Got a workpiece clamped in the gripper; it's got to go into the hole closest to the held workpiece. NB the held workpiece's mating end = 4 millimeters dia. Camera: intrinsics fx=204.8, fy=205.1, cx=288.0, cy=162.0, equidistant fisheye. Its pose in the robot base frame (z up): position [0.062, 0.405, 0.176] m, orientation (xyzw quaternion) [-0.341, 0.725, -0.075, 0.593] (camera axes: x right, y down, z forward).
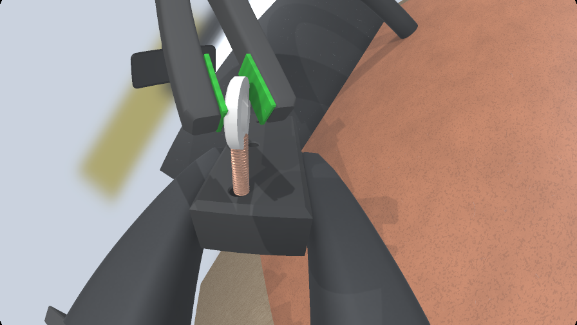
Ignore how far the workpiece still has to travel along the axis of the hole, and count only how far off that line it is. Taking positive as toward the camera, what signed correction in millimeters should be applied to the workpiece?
-1 mm

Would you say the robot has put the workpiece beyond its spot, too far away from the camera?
No

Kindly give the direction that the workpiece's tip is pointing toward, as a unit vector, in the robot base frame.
[0.07, 0.85, -0.52]

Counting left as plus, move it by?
1 mm

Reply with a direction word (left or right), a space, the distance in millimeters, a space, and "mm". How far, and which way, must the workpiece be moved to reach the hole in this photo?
left 1 mm

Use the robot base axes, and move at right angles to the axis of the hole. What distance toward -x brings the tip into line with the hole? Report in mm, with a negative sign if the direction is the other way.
-1

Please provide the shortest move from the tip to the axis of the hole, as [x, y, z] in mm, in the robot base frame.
[0.5, 0.5, 0.9]

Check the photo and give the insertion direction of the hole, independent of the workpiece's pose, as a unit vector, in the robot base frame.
[0.07, 0.85, -0.52]

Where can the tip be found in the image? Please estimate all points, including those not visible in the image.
(241, 191)

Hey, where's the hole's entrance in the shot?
(237, 190)

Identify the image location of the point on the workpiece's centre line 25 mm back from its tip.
(239, 84)

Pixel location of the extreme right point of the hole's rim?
(246, 189)

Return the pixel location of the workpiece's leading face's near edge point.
(241, 196)

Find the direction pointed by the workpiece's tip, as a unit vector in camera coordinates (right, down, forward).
[-0.08, 0.88, 0.47]

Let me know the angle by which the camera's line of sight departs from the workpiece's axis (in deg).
54°

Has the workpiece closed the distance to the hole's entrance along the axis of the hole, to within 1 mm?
Yes

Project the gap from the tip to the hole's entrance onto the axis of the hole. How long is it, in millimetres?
0 mm

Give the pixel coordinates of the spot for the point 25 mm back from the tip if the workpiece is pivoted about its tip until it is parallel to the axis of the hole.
(239, 84)

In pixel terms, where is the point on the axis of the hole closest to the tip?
(237, 189)

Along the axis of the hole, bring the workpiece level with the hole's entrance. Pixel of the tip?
(241, 191)
